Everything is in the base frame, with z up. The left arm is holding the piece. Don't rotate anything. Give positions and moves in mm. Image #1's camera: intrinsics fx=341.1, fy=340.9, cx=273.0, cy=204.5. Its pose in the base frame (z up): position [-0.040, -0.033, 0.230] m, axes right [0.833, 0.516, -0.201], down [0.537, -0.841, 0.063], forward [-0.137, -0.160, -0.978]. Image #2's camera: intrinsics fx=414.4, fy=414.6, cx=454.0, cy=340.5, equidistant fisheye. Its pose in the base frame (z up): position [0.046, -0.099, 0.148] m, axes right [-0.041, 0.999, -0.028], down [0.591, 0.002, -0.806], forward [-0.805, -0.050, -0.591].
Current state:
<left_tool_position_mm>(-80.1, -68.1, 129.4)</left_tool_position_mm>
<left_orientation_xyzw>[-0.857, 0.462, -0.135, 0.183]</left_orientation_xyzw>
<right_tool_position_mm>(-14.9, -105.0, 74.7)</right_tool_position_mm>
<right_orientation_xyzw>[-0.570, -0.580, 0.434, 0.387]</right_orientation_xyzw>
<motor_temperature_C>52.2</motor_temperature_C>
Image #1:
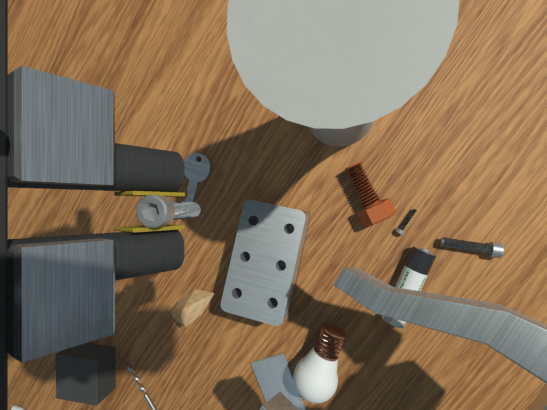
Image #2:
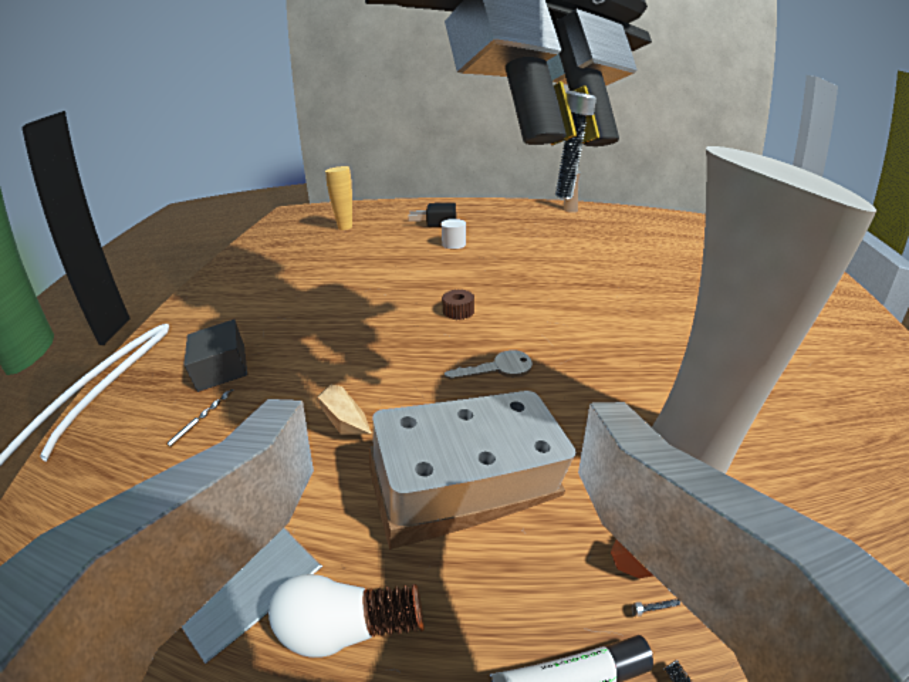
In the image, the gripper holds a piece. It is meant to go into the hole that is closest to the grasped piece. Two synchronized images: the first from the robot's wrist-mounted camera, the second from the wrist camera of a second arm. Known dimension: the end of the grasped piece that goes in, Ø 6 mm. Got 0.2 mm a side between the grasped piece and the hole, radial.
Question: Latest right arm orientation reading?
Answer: [-0.570, -0.580, 0.434, 0.387]

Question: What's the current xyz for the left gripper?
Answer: (-80.1, -68.1, 129.4)

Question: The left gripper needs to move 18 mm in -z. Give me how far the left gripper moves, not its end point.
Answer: (0.0, 0.0, -18.0)

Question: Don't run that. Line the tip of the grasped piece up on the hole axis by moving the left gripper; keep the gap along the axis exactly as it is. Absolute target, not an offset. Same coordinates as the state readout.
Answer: (-77.3, -66.5, 129.3)
